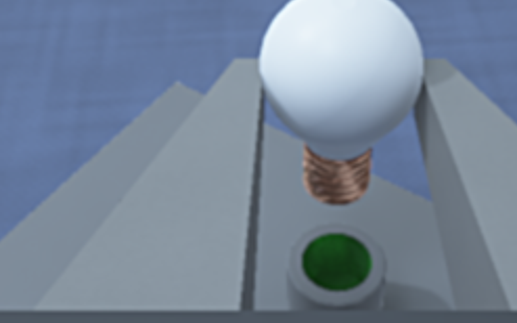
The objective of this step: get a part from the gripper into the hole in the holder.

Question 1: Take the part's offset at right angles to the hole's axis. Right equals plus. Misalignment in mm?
-0.7 mm
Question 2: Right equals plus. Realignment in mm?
0.7 mm
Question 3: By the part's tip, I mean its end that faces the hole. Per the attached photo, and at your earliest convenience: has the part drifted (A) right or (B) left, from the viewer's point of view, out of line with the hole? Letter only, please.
B
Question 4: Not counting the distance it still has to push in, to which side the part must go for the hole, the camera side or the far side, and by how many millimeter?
To the camera side, 5.0 mm.
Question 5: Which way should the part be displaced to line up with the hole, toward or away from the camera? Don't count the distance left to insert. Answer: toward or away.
toward
